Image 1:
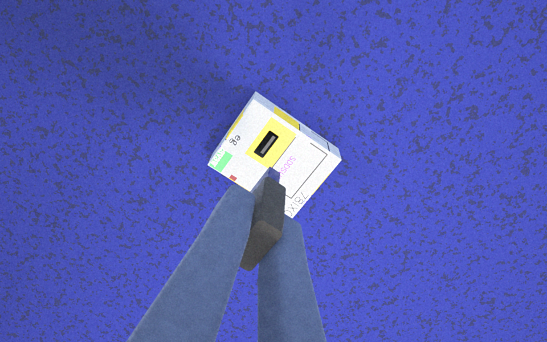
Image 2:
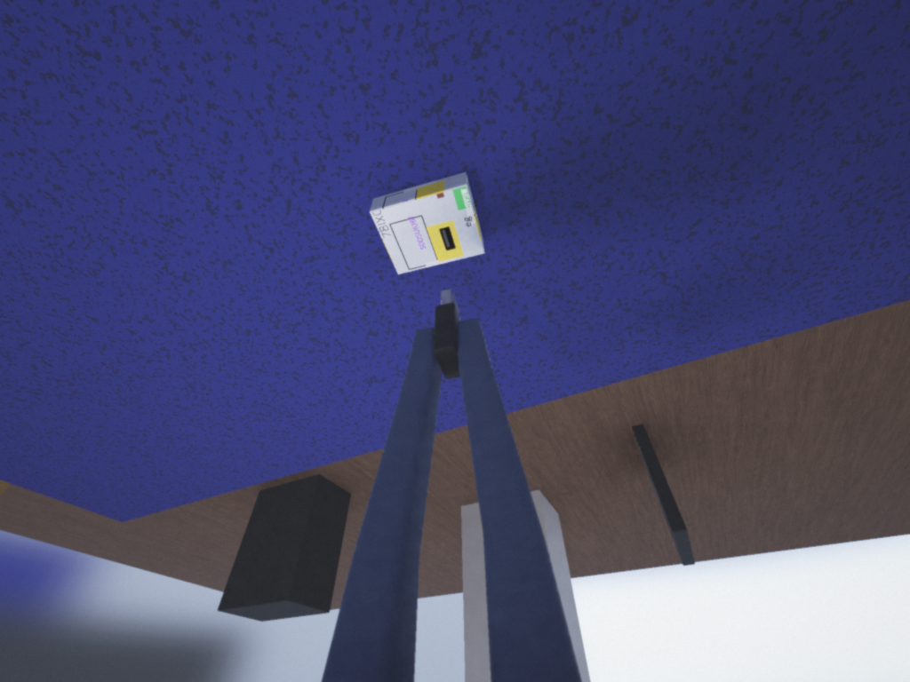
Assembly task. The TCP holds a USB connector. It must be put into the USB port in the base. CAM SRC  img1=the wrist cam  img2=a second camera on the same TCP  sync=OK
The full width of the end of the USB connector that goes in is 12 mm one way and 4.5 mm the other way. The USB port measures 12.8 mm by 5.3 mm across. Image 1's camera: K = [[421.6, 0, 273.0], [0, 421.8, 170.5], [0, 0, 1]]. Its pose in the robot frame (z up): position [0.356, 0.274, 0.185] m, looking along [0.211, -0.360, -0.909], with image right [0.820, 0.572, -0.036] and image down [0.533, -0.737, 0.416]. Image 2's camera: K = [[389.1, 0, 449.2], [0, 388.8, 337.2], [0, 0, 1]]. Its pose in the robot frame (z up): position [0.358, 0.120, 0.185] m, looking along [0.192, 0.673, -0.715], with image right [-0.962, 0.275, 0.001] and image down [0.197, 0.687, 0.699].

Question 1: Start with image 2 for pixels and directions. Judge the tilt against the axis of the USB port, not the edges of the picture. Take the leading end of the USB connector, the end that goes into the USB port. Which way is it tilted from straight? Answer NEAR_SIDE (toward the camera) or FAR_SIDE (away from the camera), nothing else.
FAR_SIDE

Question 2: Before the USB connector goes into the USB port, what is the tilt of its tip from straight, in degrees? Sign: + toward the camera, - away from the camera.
-2°

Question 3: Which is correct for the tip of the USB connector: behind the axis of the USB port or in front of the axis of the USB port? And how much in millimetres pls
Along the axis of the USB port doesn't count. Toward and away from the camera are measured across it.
3.6 mm behind

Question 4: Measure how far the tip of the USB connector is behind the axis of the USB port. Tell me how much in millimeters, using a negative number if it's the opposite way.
3.6

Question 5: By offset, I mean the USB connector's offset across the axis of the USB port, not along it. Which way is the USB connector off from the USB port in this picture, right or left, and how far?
Right, 1.3 mm

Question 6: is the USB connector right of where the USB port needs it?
yes

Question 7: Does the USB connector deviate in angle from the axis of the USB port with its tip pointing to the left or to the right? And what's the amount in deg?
1° right

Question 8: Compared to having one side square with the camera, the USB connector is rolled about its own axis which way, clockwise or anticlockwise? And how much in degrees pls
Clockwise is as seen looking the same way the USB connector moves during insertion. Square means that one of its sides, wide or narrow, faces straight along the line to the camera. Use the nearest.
16° anticlockwise

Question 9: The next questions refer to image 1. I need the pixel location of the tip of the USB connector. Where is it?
(265, 182)

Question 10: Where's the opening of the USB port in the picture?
(266, 144)

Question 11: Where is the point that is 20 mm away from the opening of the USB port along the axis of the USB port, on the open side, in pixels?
(263, 162)

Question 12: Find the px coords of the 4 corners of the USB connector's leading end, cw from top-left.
(269, 165), (280, 172), (260, 197), (249, 191)

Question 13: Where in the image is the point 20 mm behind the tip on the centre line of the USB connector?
(260, 213)

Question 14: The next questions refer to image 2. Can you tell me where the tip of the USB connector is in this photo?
(450, 300)

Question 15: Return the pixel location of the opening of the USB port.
(447, 238)

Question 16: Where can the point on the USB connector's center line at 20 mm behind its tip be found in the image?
(450, 332)

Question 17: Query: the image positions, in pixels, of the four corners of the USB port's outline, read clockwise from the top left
(438, 228), (449, 226), (456, 248), (446, 251)

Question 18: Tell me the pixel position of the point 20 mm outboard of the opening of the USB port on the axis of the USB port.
(447, 261)

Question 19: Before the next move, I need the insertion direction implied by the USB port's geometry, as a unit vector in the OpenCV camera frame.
[0.00, -0.70, 0.71]

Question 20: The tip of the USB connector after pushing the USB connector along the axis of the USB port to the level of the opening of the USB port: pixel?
(450, 245)

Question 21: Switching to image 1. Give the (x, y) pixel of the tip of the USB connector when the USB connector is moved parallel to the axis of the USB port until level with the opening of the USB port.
(270, 137)

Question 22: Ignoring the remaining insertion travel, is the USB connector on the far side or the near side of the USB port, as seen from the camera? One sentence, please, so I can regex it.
It is on the near side.

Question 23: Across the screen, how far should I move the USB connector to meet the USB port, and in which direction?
1.5 mm to the left
